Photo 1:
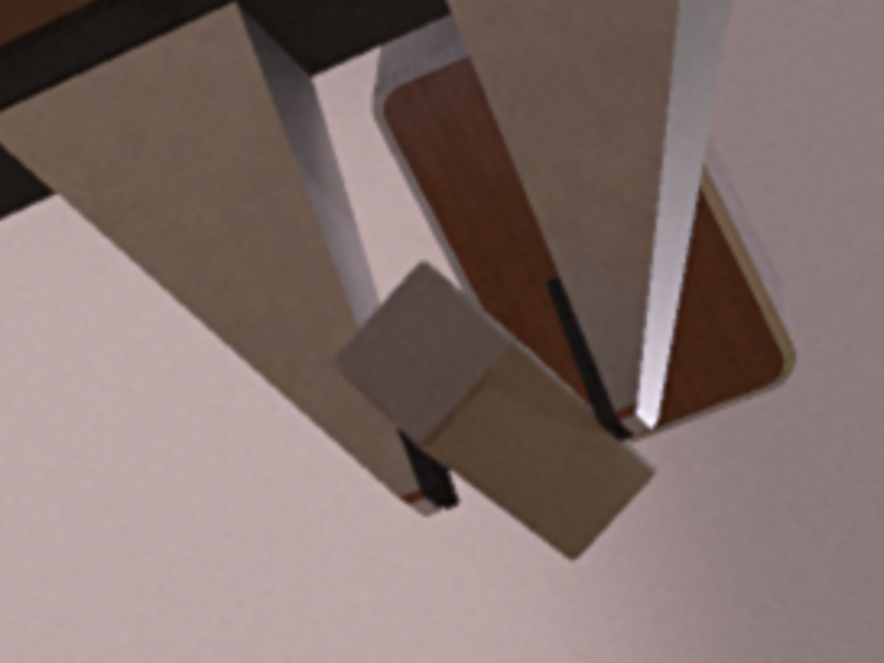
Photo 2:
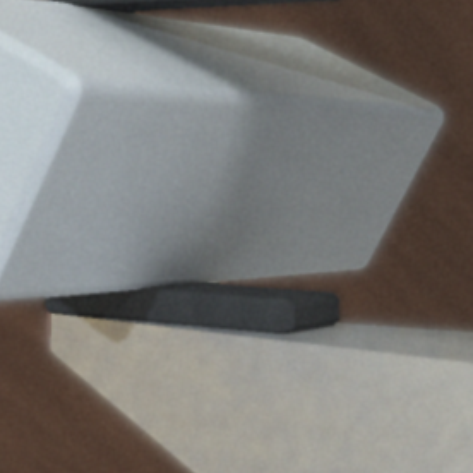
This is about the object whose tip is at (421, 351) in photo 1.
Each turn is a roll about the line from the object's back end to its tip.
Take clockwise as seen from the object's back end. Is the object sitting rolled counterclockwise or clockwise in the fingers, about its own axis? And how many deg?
Clockwise, 26.9 degrees
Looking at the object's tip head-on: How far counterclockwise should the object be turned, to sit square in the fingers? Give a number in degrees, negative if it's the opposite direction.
-26.9
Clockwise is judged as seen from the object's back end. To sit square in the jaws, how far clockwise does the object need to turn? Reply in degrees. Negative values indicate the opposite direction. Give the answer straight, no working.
-26.9
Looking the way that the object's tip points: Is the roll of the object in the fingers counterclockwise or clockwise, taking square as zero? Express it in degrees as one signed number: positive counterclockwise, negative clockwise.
-26.9
